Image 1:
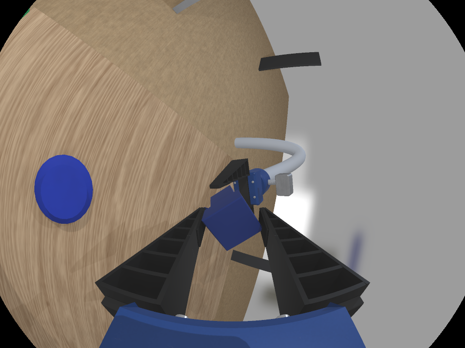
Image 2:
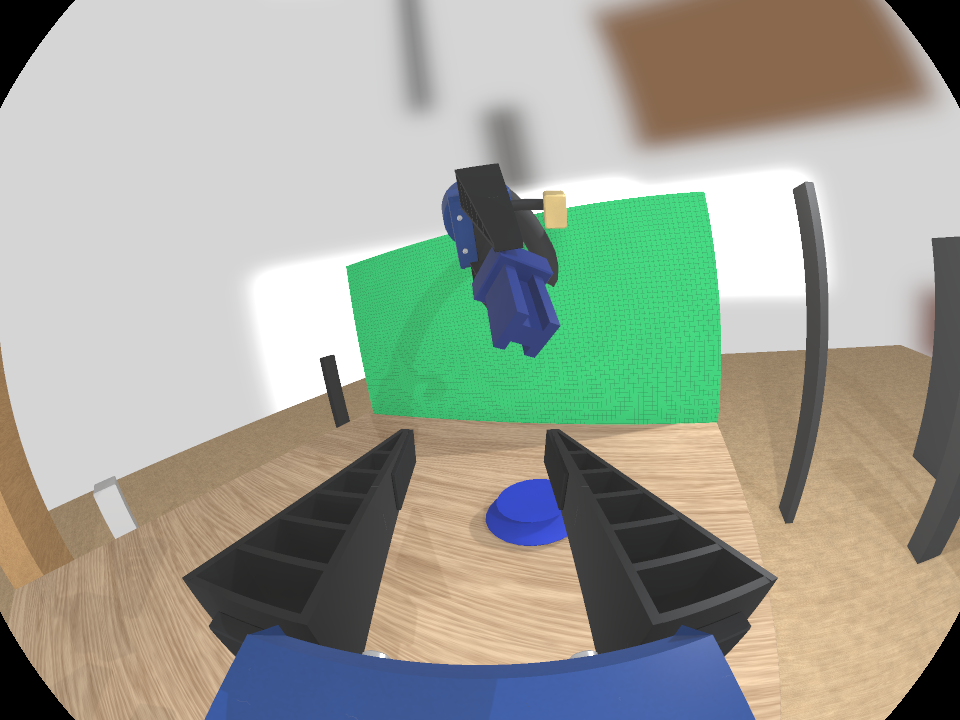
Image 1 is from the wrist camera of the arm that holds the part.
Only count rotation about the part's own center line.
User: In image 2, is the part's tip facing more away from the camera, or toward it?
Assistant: Toward
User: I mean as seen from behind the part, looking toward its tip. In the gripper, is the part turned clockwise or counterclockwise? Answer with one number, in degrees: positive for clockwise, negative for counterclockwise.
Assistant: -32
